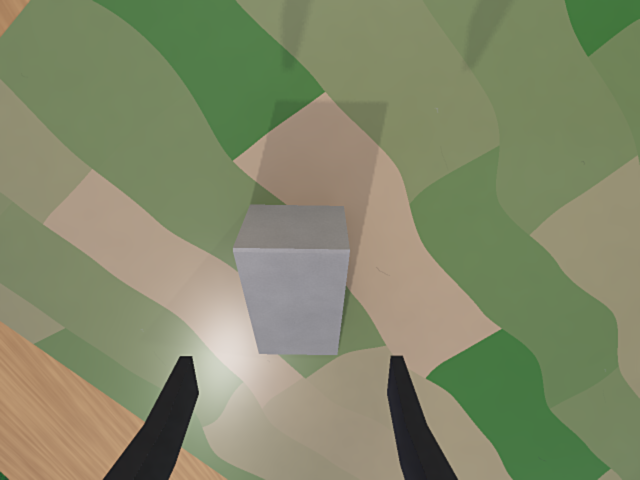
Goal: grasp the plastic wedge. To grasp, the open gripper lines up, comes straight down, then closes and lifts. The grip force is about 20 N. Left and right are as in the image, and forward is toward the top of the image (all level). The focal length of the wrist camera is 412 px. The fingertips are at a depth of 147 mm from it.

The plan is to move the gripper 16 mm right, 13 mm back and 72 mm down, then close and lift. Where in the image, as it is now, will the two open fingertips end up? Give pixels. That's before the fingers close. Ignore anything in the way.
(265, 291) and (396, 291)

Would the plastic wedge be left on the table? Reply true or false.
true
